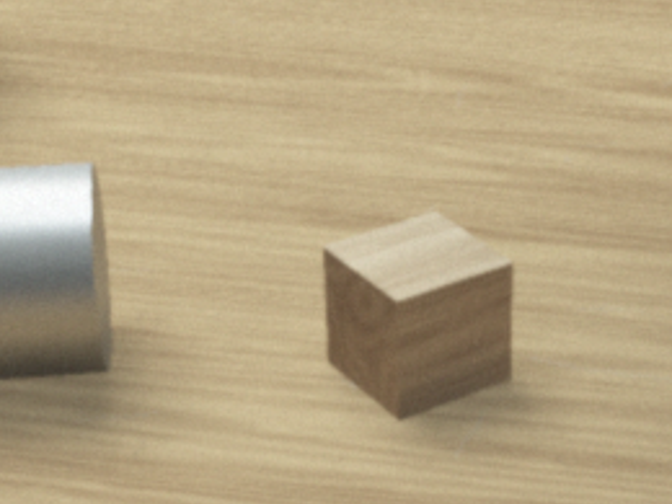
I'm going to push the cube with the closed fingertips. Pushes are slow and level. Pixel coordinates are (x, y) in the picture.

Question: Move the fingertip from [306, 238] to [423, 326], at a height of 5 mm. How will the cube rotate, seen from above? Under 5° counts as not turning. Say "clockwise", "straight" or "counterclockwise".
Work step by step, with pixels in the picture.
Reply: In the picture, it goes mostly right.
The center of mass is at [417, 313]. Projected to the push's height, it's at [418, 346].
The push's line passes above the center of mass.
Pushing right, above the center of mass, turns it clockwise.
Answer: clockwise
